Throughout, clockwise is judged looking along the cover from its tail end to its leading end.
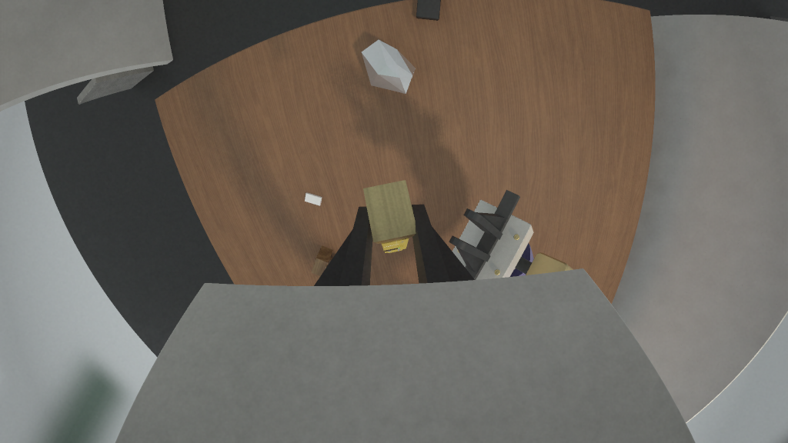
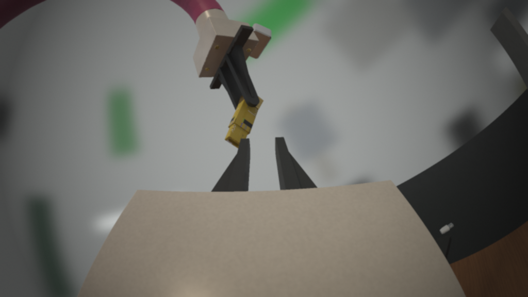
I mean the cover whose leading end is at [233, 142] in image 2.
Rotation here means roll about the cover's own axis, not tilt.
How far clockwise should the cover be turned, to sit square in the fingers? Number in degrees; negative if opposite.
9.6
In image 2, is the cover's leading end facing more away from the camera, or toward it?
Toward
